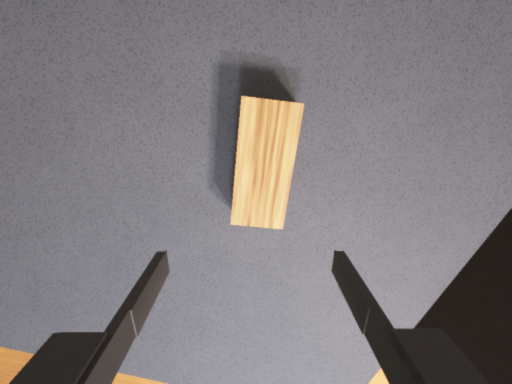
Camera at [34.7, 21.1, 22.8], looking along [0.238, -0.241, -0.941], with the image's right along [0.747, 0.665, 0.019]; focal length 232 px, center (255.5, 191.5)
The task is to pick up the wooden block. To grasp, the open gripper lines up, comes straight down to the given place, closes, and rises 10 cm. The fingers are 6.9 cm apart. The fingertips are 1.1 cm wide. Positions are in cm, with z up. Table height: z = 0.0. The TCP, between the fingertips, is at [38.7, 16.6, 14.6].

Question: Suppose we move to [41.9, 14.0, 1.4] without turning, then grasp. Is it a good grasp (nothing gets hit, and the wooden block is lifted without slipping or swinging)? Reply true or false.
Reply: true
